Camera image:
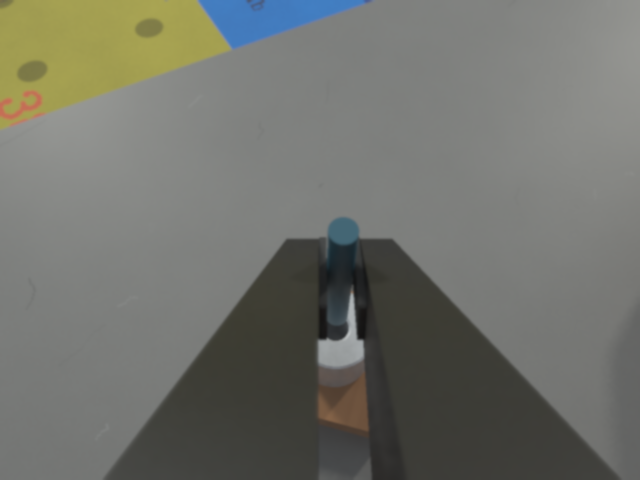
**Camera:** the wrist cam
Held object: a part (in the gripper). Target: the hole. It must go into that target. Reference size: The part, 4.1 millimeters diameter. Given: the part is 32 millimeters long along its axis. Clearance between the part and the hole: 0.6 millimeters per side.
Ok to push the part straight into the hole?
Yes. It's lined up and straight, so push it straight in.

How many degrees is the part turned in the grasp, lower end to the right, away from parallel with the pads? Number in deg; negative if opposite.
0
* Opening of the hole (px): [335, 327]
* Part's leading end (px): [336, 314]
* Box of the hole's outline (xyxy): [322, 314, 349, 340]
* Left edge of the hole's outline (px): [322, 326]
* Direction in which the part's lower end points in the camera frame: [0.00, 0.47, 0.88]
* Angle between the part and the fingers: 63 deg

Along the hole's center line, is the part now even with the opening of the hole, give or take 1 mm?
No
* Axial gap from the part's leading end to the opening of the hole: 7.2 mm
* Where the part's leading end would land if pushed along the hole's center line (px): [335, 327]
